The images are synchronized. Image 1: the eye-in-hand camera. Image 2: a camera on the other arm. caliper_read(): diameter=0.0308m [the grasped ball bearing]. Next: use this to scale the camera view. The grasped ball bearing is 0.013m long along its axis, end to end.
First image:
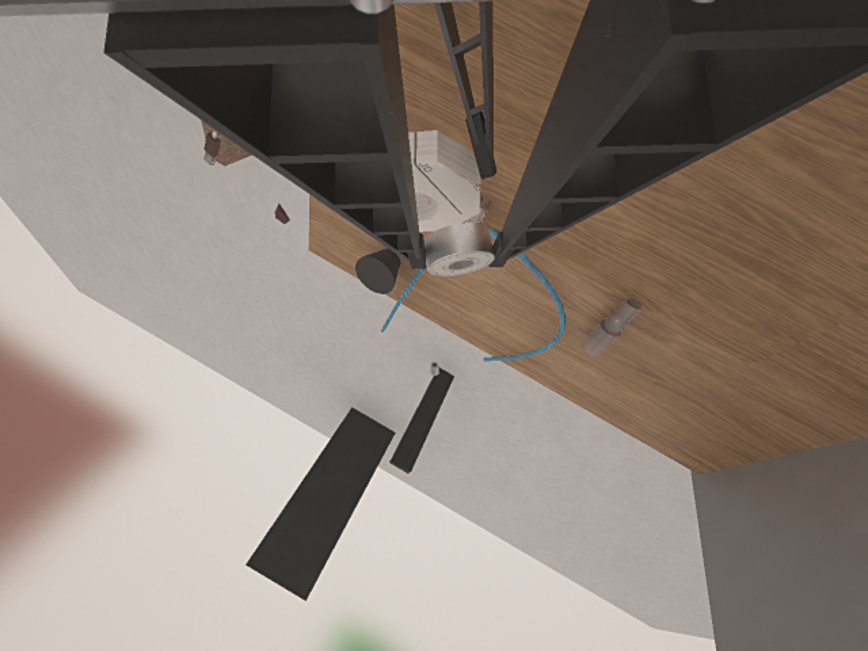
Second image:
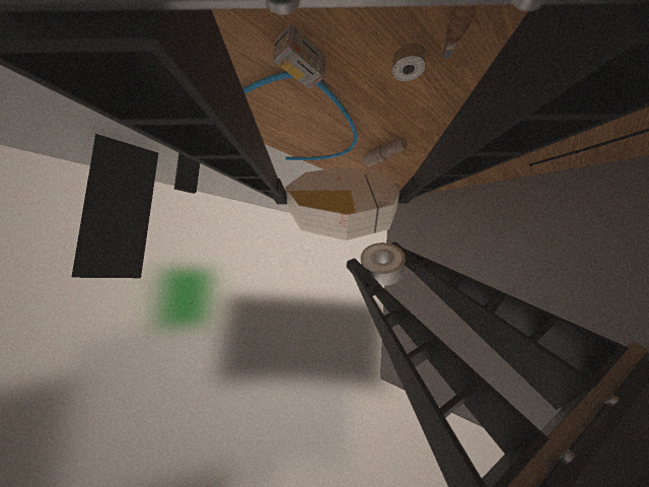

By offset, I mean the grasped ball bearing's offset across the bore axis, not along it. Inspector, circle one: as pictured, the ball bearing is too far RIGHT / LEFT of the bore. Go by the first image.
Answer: Right
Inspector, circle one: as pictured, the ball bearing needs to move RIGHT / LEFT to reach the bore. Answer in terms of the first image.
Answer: Left
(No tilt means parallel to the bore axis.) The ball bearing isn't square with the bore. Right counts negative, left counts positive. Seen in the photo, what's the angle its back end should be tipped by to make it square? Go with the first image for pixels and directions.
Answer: 10°
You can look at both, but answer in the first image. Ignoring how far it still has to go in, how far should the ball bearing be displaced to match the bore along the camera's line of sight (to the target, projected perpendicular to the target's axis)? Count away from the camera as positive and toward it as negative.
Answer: +28.6 mm
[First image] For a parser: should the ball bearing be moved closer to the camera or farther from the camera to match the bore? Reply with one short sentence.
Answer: It should be moved farther from the camera.
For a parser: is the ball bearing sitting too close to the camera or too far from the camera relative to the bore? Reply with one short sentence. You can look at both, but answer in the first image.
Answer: It is too close to the camera.
